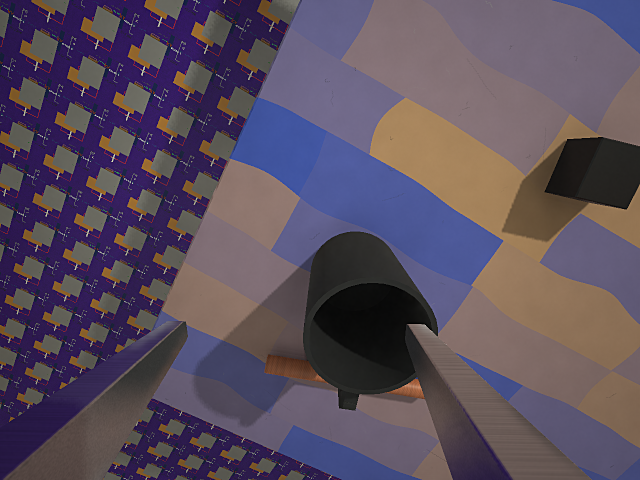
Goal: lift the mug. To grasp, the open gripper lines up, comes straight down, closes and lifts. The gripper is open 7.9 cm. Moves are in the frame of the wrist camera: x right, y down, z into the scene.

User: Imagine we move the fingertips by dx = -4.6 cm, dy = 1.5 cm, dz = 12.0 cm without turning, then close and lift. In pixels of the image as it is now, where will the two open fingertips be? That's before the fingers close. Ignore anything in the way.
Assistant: (197, 301) and (300, 302)

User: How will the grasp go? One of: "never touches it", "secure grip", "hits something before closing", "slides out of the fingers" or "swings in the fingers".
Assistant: hits something before closing

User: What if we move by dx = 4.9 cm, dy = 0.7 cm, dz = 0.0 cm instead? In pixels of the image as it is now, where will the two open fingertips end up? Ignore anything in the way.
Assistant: (321, 349) and (541, 352)

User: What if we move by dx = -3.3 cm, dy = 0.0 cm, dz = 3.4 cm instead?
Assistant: (150, 307) and (316, 309)

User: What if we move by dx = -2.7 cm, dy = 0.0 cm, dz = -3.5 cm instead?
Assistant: (13, 370) and (334, 375)

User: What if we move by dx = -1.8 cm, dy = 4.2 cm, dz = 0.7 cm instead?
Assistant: (148, 432) and (353, 435)

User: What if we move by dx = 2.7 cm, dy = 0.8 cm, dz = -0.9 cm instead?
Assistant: (256, 360) and (495, 364)

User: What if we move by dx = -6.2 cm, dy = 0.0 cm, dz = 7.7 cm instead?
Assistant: (143, 292) and (270, 293)

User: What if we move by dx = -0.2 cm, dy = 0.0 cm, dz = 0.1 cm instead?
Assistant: (181, 328) and (398, 331)
